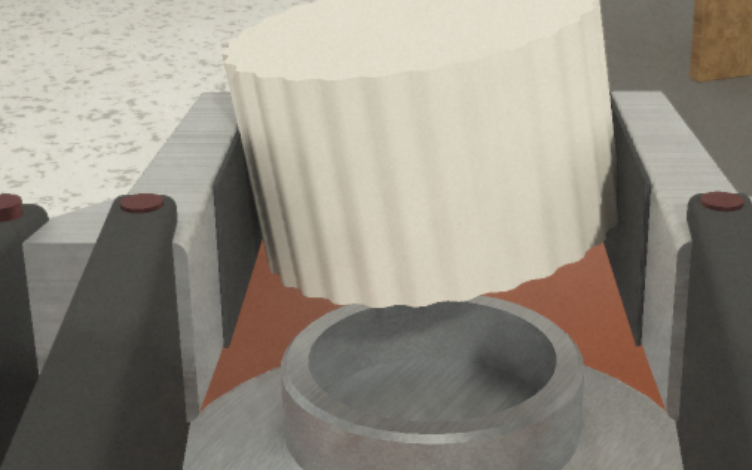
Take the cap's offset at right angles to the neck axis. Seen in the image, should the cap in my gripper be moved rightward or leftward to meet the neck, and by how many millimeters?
Leftward, 1.5 mm
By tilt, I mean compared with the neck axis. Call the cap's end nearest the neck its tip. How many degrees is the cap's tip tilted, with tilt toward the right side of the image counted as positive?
8.6°
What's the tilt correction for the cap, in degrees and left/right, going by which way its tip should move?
8.6° left
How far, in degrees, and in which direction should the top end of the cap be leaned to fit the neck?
8.6° to the right
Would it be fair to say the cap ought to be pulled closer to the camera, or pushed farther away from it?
pulled
